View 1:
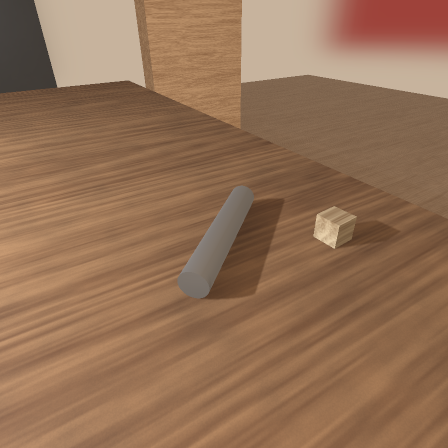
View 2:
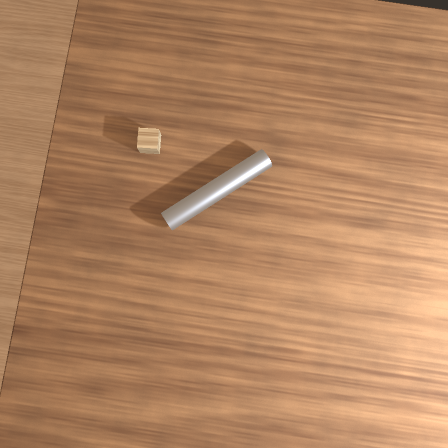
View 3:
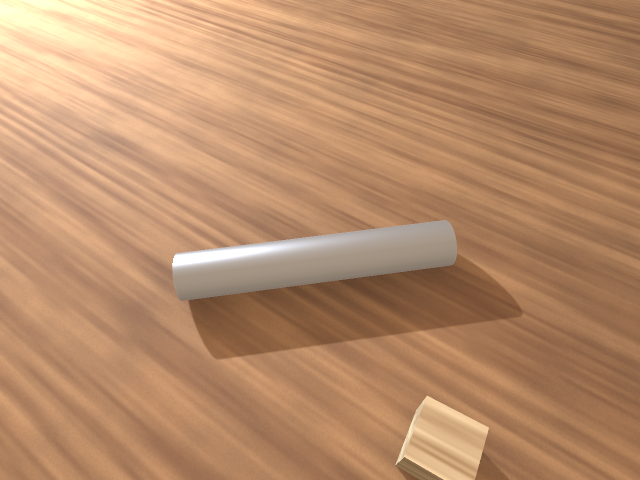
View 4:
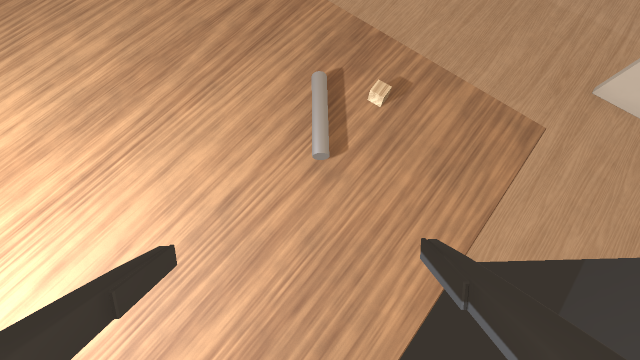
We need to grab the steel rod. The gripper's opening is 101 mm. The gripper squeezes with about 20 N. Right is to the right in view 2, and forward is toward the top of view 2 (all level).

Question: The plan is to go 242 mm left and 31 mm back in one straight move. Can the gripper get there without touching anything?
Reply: Yes.
